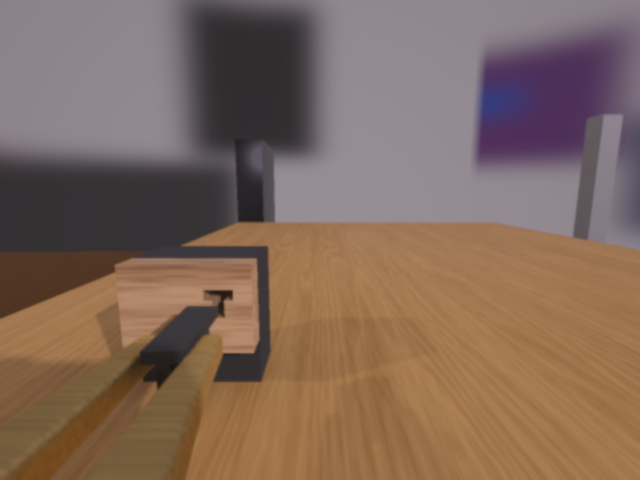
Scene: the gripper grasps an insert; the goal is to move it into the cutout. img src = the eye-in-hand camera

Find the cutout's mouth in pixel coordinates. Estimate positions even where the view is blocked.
[218, 304]
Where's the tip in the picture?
[203, 320]
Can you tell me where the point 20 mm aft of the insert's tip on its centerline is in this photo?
[182, 346]
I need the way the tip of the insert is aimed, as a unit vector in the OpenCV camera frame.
[-0.04, -0.15, 0.99]
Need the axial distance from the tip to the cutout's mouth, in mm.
13
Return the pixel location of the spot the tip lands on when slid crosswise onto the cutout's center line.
[207, 317]
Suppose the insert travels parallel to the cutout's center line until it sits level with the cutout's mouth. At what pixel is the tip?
[215, 307]
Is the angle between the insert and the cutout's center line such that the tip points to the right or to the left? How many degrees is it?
2° left
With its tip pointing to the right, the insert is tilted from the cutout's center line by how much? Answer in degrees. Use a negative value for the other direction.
-2
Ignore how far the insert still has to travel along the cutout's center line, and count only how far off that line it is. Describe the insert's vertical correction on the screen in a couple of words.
Move it up
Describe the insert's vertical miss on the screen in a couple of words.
Too far down
